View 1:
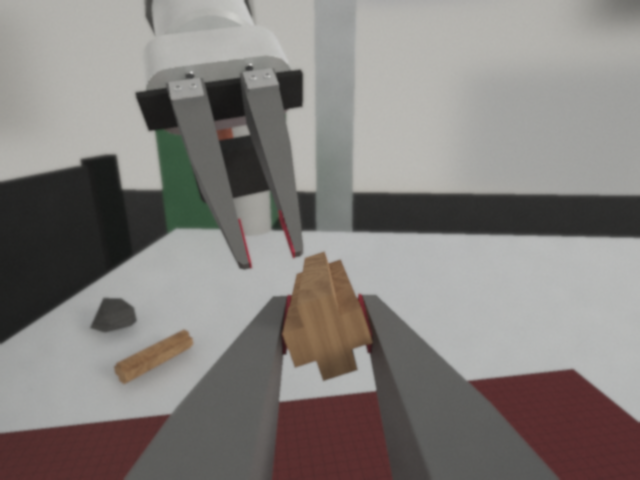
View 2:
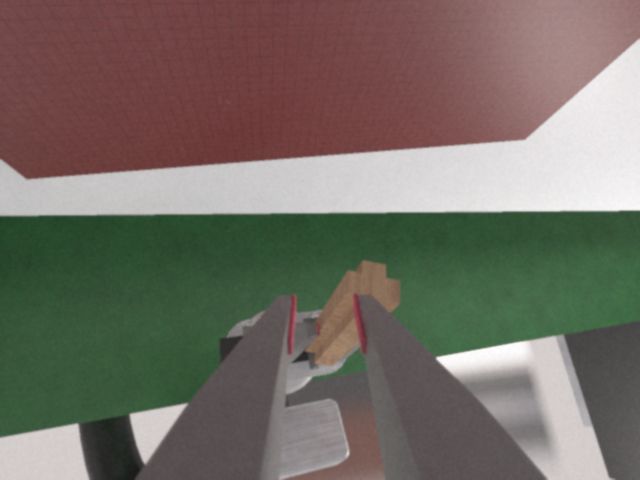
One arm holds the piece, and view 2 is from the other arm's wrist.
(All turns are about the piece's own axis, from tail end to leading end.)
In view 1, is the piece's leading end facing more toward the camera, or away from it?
away
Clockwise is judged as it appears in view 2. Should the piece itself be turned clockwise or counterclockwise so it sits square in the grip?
counterclockwise
